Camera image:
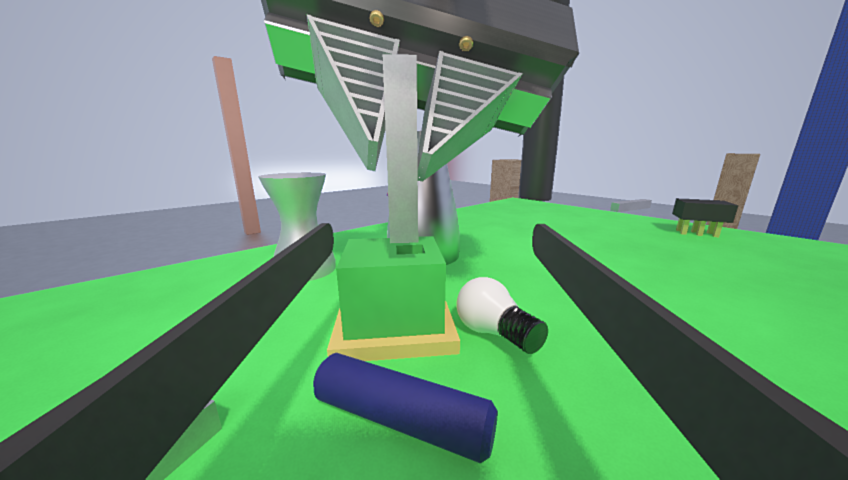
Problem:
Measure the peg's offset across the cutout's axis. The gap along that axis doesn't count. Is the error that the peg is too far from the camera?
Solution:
No

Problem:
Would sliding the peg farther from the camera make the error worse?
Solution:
No

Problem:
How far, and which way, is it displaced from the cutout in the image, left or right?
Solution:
2 mm left

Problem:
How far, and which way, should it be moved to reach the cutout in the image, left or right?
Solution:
2 mm right
